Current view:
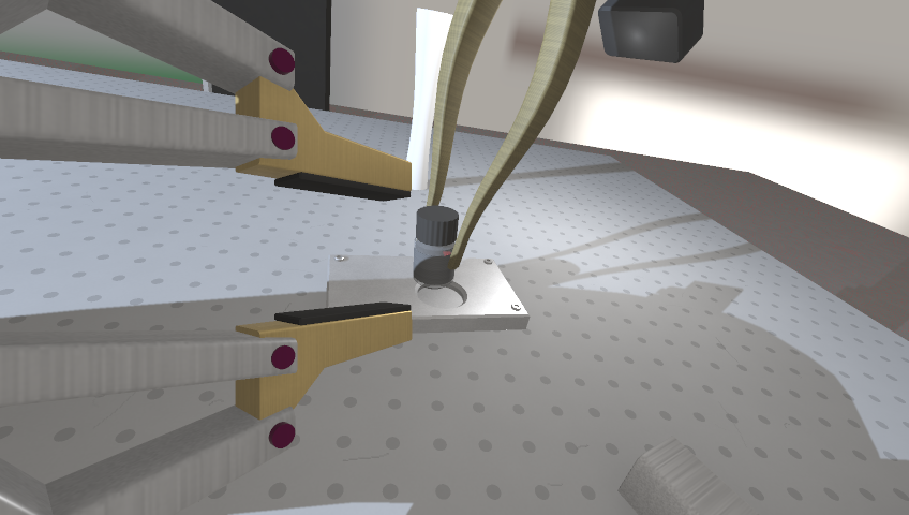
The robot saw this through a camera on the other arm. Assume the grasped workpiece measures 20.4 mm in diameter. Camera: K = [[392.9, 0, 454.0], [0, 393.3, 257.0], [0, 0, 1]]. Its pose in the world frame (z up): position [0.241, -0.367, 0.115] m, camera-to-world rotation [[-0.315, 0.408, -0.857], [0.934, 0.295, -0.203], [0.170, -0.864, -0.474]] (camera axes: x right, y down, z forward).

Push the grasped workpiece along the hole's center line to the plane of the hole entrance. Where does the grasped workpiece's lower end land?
(433, 281)
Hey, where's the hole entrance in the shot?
(441, 292)
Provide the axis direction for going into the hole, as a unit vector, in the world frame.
[0.00, 0.00, -1.00]
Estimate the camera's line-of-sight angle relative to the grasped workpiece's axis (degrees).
58
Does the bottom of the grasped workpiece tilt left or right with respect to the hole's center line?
right
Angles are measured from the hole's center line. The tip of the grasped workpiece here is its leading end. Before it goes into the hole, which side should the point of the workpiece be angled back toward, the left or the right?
It should be angled back toward the left.
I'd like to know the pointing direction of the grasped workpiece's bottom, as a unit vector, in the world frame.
[-0.02, 0.08, -1.00]
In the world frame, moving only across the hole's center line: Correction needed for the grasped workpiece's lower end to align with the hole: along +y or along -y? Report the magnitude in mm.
7.0 mm +y
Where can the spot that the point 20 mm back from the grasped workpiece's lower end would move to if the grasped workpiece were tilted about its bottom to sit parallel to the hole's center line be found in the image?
(439, 245)
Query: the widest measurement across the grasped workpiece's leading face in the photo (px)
33
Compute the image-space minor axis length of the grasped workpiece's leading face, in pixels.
17
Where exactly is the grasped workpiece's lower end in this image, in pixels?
(433, 280)
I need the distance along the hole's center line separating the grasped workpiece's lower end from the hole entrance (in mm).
0.9
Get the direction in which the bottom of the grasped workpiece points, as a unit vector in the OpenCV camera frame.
[-0.08, 0.88, 0.48]
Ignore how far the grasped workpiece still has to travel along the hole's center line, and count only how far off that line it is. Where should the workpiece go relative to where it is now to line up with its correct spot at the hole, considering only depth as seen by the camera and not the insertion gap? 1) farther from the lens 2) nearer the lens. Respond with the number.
2
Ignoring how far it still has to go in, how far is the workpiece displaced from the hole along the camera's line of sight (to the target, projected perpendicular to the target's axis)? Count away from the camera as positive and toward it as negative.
+8.4 mm
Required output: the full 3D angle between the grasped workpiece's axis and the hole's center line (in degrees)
5
